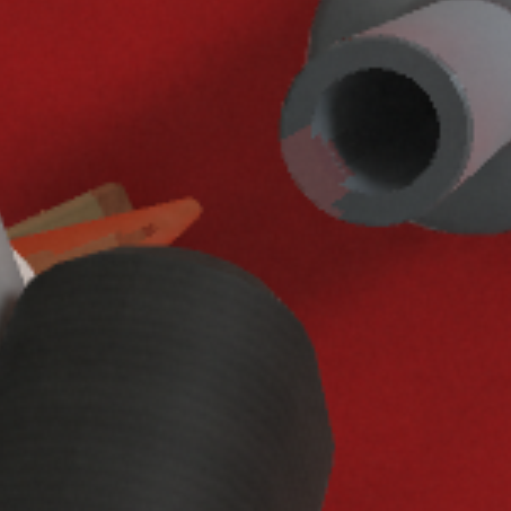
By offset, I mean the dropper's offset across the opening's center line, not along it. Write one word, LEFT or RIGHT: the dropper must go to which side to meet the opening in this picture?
RIGHT
